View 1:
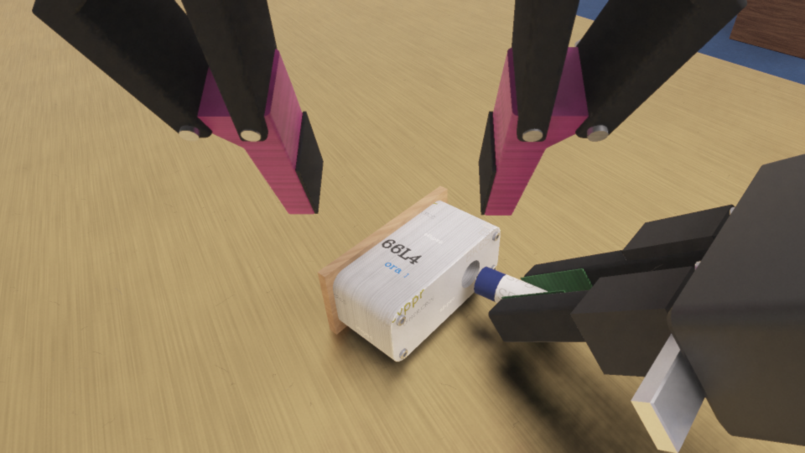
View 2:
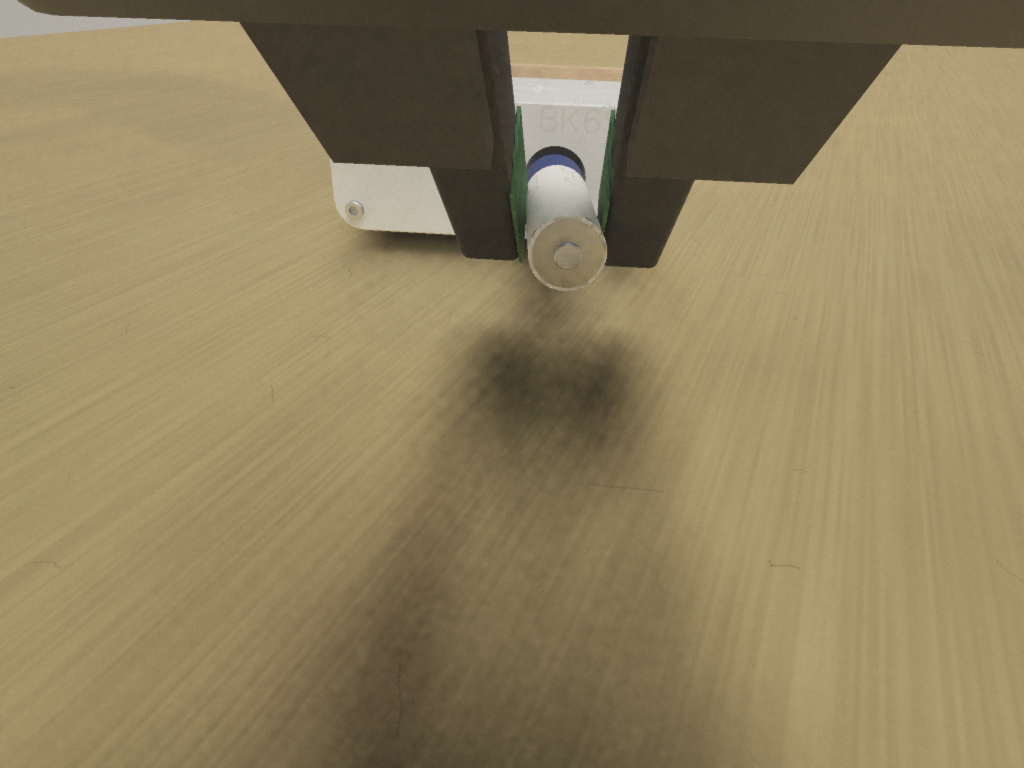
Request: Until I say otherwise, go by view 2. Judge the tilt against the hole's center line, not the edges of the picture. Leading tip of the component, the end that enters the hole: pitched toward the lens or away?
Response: Away
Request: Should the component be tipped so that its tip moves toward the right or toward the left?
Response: Its tip should move toward the right.
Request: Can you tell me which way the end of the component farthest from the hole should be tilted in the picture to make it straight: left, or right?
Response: Left
